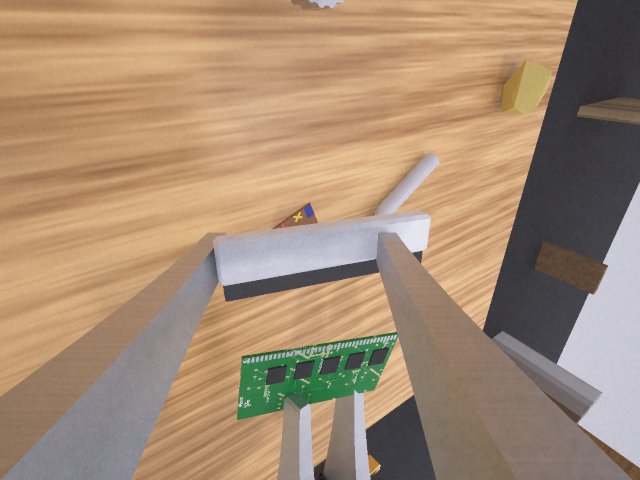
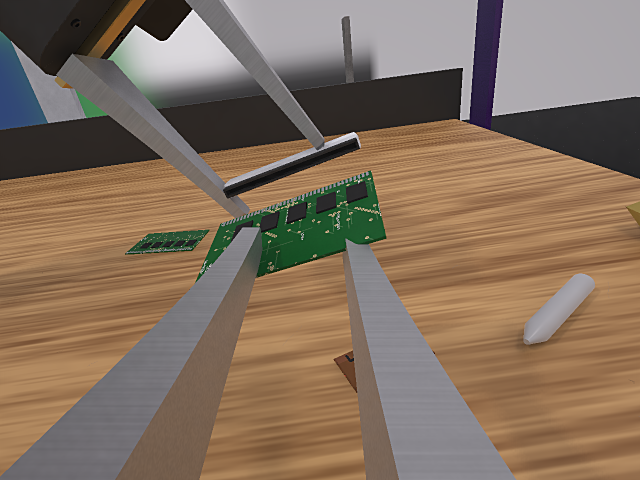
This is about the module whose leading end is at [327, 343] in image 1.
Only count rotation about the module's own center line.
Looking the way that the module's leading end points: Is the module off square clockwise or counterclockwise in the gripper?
counterclockwise

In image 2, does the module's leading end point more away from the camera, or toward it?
away

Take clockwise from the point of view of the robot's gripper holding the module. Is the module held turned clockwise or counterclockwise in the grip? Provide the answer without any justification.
counterclockwise
